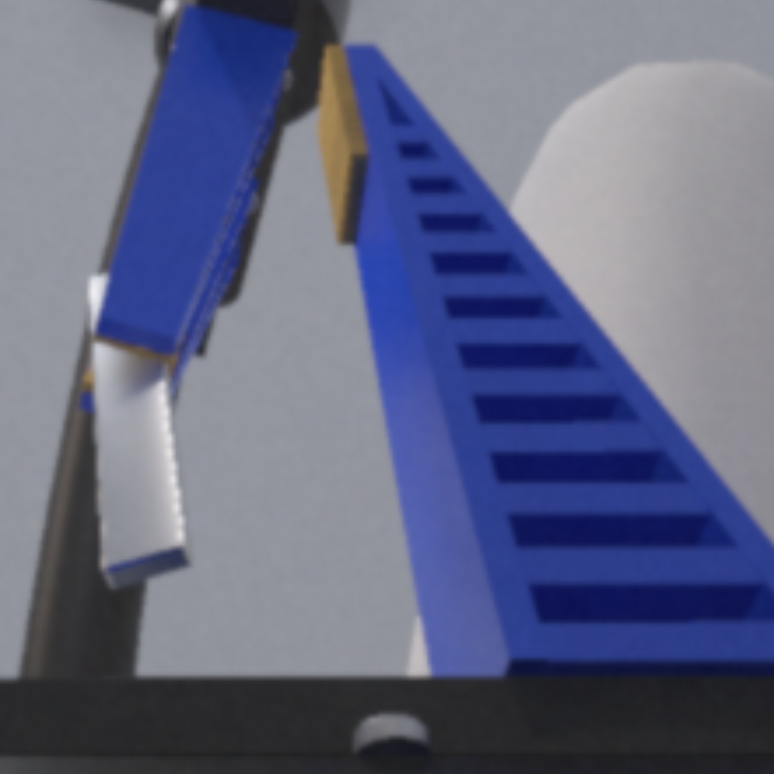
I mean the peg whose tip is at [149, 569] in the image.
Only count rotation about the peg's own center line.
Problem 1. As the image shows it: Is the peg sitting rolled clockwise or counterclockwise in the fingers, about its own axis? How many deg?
counterclockwise, 27°
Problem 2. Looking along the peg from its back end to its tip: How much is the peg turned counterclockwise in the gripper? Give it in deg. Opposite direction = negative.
-27
